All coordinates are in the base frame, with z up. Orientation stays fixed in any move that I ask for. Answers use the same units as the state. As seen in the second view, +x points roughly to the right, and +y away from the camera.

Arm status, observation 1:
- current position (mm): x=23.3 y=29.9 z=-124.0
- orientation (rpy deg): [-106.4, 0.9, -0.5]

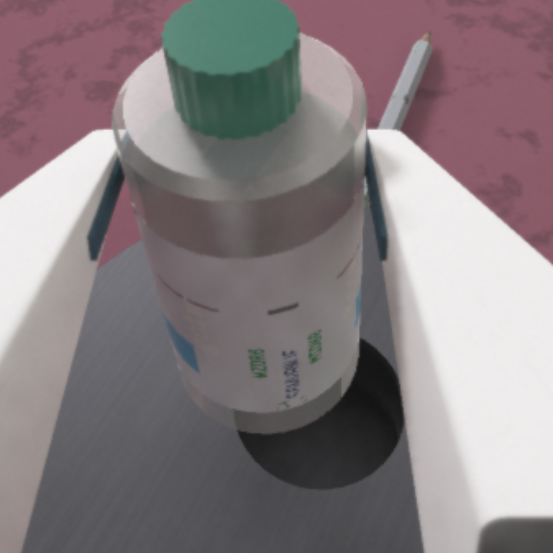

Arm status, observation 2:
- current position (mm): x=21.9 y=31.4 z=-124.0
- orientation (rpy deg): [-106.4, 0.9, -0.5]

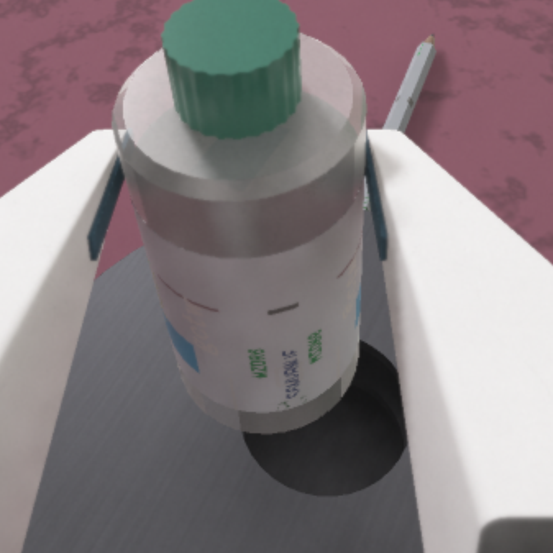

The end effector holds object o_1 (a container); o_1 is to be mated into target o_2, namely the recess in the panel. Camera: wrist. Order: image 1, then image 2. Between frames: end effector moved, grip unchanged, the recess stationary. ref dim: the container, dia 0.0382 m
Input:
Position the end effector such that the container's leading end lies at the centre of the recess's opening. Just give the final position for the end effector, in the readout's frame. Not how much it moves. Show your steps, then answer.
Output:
Now at x=21.9 y=31.4 z=-124.0
Move by x=12.7 y=0.9 z=-27.8
x: 21.9 + 12.7 = 34.6
y: 31.4 + 0.9 = 32.3
z: -124.0 - 27.8 = -151.8
So: x=34.6 y=32.3 z=-151.8
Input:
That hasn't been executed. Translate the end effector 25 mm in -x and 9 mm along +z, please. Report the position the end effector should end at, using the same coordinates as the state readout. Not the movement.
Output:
x=-3.1 y=31.4 z=-115.0
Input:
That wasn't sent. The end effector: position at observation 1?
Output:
x=23.3 y=29.9 z=-124.0
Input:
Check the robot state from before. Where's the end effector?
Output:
x=21.9 y=31.4 z=-124.0
